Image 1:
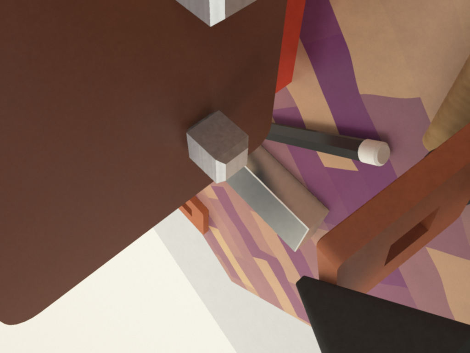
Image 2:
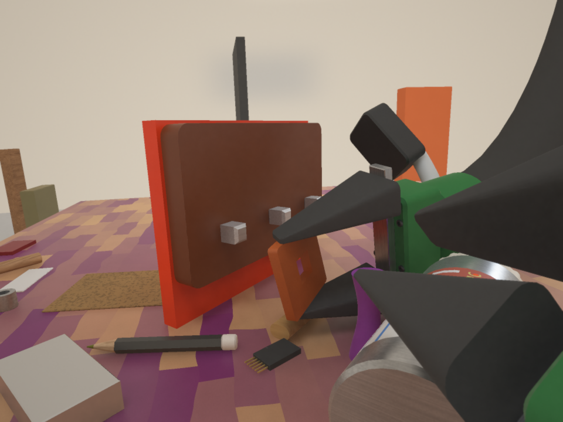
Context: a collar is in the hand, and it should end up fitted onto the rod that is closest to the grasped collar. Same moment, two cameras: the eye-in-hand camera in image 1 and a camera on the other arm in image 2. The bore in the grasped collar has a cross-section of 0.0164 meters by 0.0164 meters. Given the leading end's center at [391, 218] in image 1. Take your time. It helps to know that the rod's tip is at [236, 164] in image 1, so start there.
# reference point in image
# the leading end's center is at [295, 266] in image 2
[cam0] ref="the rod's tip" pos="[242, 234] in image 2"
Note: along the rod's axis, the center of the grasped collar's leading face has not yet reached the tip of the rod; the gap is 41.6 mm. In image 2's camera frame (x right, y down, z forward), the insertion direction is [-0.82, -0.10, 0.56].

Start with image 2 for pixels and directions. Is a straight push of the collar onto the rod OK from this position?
Not yet. Tilt the collar's tail end 9 degrees down in the image, pivoting on its leading end. Twist it 11 degrees clockwise, as seen from its tail end. Shift the collar 14.6 mm up in the image and 9.7 mm closer to the camera. Then push it straight on.
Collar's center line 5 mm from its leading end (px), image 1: [405, 231]
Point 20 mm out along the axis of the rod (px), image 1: [285, 209]
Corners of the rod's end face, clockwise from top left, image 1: [225, 164], [248, 147], [247, 164], [225, 180]
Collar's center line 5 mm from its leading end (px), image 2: [302, 266]
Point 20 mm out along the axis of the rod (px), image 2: [265, 237]
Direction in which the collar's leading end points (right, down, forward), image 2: [-0.85, 0.05, 0.53]
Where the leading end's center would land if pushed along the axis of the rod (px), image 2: [246, 255]
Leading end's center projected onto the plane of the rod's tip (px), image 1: [279, 126]
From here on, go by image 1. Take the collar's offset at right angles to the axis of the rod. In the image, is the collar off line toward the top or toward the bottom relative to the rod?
Toward the top
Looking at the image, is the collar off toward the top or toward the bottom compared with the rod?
It's off toward the top of the image.
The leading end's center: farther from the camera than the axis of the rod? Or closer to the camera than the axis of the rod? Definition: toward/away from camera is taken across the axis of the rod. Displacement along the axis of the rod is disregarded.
Farther
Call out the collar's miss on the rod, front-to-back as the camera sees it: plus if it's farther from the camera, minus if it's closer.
+5.4 mm
